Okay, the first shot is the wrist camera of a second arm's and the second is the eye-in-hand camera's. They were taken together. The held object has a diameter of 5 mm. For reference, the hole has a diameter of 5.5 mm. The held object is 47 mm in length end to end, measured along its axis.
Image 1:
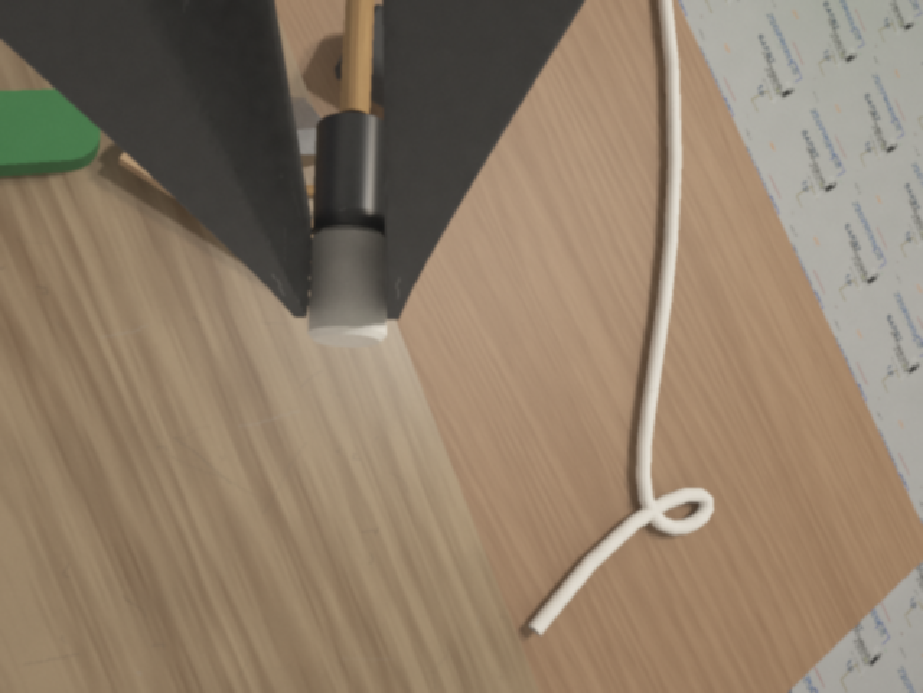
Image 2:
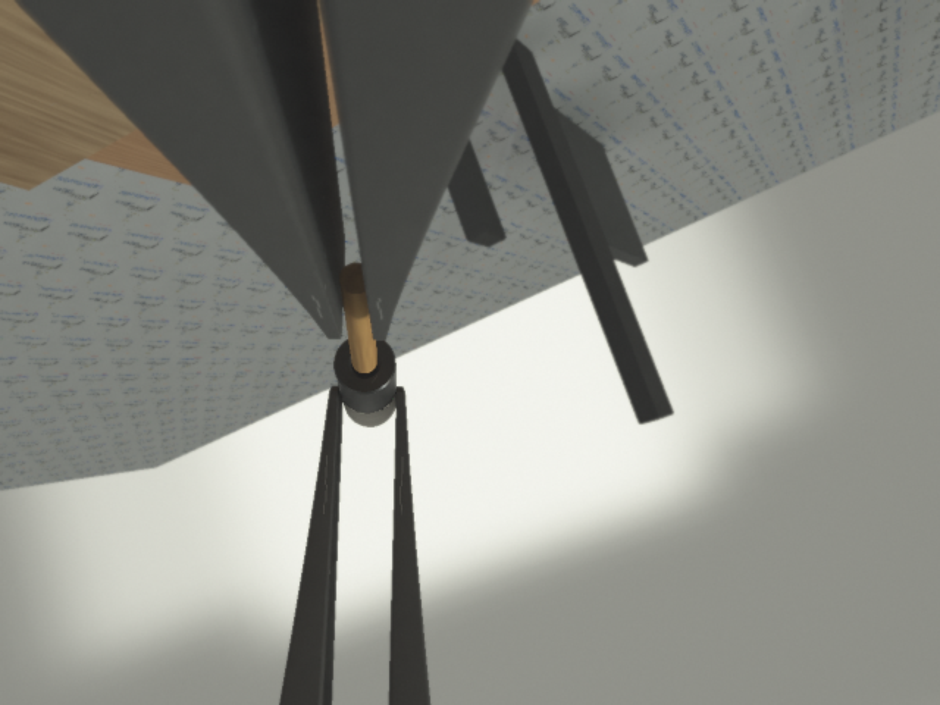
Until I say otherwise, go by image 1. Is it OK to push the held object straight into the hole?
Yes. It's lined up and straight, so guide it straight in.
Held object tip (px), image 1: [354, 115]
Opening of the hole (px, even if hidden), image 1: [353, 127]
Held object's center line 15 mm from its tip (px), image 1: [358, 34]
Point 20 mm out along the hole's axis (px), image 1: [357, 19]
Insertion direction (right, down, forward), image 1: [-0.01, 0.98, -0.18]
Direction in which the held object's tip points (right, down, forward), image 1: [-0.03, 0.98, -0.18]
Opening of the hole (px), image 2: [364, 363]
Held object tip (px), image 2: [364, 361]
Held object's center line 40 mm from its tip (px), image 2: [357, 294]
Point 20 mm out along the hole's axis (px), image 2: [360, 334]
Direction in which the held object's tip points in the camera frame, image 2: [-0.07, 0.26, 0.96]
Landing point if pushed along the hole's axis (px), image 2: [364, 363]
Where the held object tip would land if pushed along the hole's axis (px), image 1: [354, 127]
